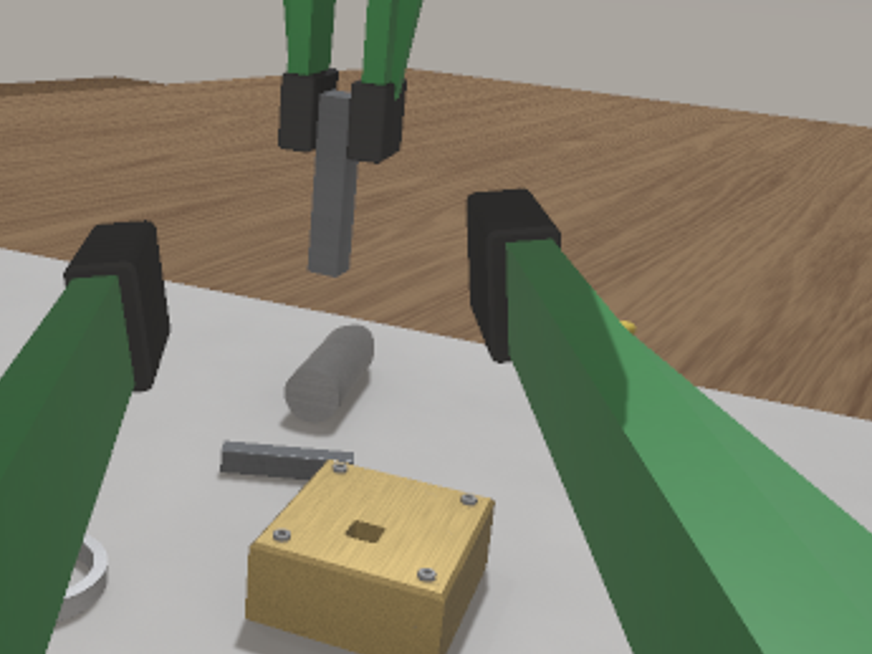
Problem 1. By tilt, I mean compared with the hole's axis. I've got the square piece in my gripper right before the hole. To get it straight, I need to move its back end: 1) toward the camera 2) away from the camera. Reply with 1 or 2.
2

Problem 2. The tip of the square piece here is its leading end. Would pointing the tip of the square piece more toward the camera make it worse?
No

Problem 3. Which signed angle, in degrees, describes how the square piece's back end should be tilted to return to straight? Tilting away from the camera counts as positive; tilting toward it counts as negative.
+2.8°

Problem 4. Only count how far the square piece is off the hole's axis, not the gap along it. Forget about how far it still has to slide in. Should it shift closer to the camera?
Yes

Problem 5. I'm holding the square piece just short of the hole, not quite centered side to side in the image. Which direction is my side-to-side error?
Leftward.
